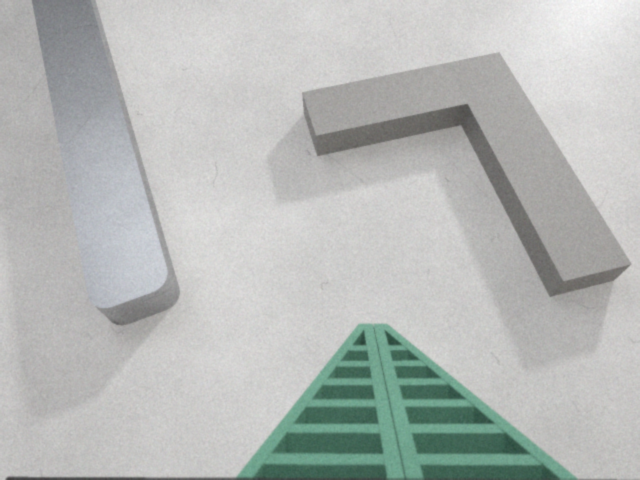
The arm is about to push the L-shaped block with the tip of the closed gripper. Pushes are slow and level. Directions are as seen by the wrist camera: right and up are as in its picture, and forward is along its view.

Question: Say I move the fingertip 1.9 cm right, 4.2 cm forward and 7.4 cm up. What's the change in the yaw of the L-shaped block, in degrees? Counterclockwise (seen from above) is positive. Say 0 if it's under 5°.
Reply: -17

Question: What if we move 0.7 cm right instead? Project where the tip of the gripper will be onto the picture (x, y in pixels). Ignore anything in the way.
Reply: (398, 336)
